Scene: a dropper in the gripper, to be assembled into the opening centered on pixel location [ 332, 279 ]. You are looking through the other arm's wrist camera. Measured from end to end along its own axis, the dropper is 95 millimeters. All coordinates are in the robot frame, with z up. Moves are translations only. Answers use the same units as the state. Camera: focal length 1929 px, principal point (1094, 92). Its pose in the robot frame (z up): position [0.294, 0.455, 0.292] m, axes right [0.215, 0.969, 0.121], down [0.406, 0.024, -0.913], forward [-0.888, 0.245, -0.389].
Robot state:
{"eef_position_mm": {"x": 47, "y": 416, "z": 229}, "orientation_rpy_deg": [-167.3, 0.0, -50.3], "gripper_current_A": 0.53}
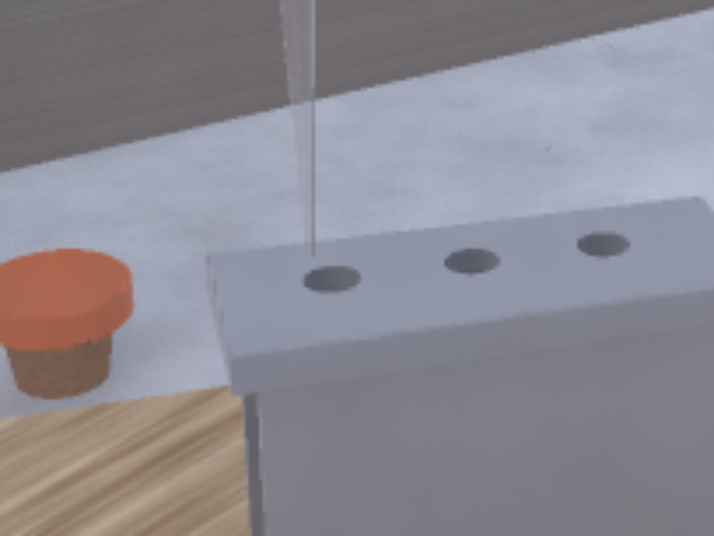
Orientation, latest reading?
[-167.3, 0.0, -50.3]

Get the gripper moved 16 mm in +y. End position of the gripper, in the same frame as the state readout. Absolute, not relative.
{"x": 47, "y": 432, "z": 229}

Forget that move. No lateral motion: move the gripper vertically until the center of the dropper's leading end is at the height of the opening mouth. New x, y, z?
{"x": 47, "y": 416, "z": 220}
